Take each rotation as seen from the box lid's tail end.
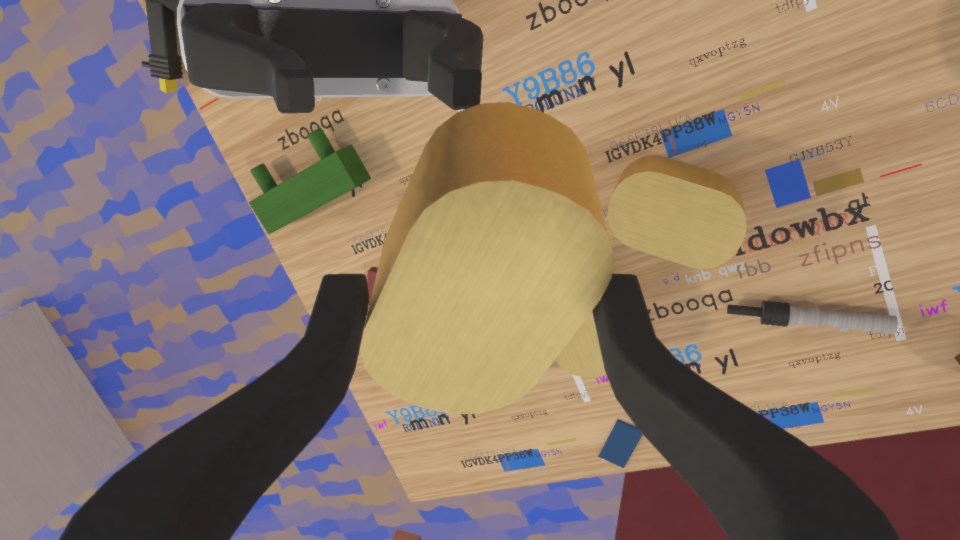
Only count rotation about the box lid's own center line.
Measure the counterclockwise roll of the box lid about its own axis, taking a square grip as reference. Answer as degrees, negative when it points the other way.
-24.0
